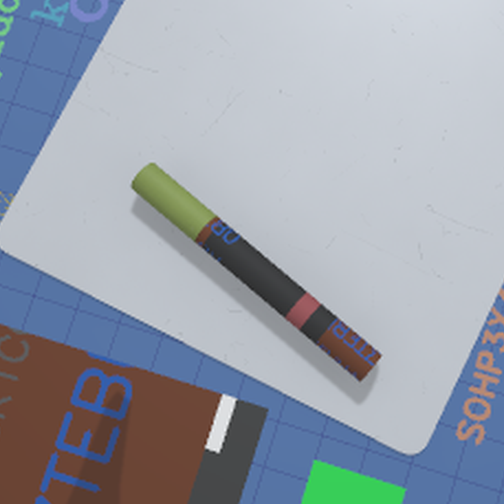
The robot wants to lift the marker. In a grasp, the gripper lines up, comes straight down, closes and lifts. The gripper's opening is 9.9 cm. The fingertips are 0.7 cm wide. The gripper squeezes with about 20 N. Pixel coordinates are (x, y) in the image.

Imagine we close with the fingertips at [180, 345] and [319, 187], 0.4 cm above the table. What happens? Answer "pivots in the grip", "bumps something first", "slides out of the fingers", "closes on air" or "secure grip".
secure grip
